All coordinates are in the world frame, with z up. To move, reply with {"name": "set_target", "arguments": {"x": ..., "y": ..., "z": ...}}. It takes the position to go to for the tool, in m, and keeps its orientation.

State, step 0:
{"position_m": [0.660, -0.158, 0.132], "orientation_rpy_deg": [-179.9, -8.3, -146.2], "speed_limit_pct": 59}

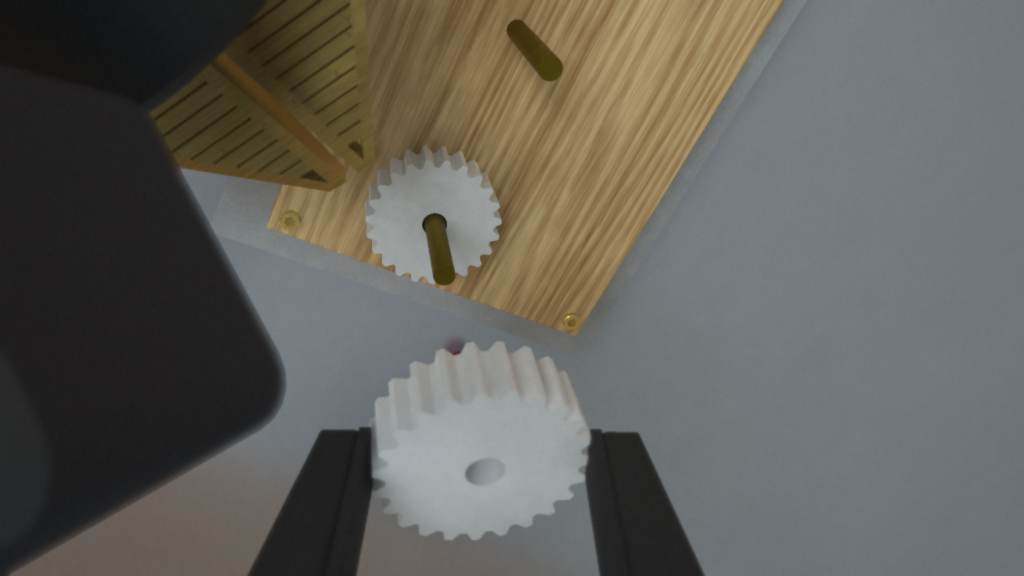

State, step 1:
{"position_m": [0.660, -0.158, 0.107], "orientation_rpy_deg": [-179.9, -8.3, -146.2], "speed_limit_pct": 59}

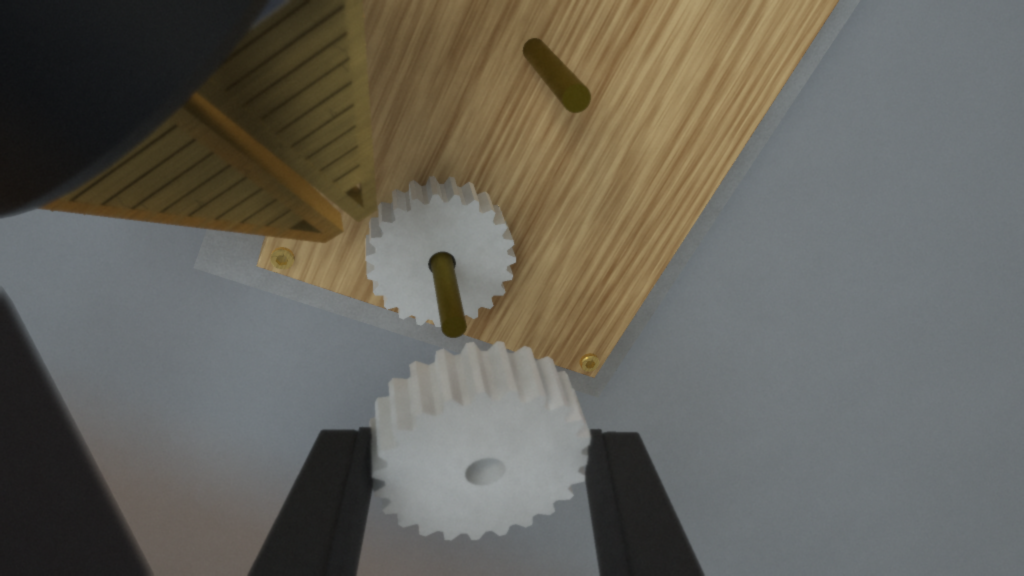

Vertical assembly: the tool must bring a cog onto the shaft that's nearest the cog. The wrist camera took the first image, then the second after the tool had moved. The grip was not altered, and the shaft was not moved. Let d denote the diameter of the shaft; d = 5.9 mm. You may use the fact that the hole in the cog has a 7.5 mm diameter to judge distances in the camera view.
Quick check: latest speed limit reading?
59%
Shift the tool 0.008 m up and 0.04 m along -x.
{"name": "set_target", "arguments": {"x": 0.620, "y": -0.158, "z": 0.115}}
